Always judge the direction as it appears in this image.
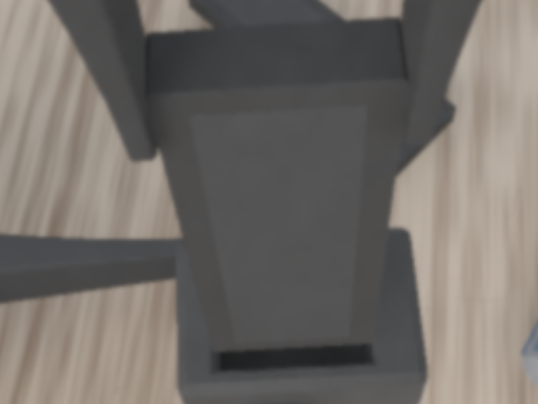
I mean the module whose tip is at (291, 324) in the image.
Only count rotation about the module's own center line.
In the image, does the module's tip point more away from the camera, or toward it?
away
